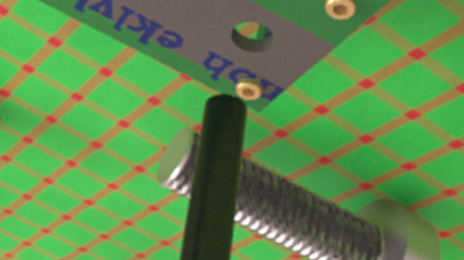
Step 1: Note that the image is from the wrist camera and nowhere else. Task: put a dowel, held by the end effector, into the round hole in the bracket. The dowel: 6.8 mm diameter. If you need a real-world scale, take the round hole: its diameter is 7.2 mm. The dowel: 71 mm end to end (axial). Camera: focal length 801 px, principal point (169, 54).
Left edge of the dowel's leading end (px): (207, 103)
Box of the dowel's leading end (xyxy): [207, 93, 244, 118]
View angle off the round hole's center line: 47 deg
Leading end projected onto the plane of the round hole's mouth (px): (238, 43)
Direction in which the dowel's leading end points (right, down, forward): [0.15, -0.71, 0.69]
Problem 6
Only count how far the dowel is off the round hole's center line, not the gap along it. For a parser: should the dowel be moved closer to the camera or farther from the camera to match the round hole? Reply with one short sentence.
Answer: It should be moved closer to the camera.
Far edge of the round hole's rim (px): (249, 51)
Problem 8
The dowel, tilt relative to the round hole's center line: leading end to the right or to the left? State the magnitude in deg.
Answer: 3 deg left
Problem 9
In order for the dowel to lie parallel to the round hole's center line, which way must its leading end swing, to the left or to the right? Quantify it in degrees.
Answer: 3 deg right
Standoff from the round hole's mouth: 13.4 mm
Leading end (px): (226, 106)
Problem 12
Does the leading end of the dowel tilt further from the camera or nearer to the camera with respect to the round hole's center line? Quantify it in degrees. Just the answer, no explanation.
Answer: 3 deg further
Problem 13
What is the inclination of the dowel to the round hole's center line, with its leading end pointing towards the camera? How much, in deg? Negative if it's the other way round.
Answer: -3
